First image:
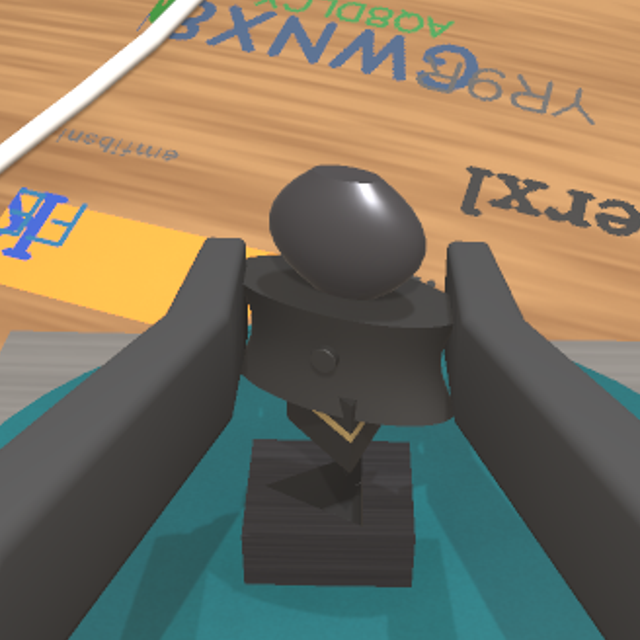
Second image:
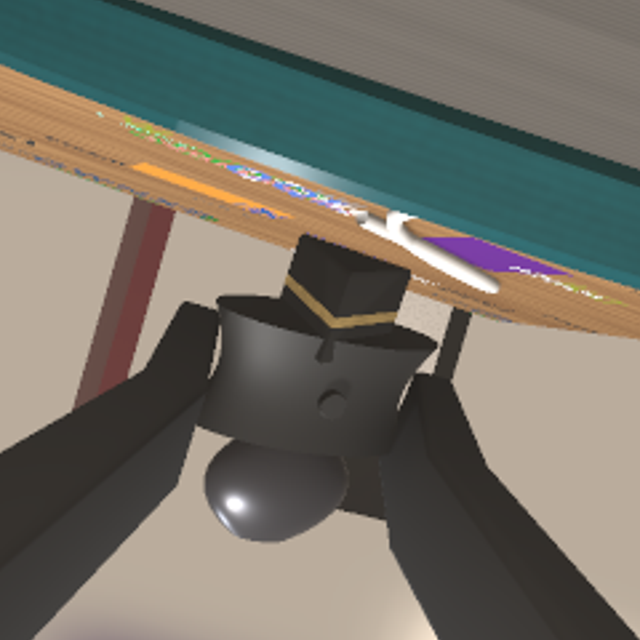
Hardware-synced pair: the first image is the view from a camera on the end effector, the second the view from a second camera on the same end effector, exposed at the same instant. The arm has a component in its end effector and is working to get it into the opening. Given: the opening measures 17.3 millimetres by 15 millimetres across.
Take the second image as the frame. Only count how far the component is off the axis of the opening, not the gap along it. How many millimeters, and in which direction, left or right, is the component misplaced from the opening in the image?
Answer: 2 mm, left
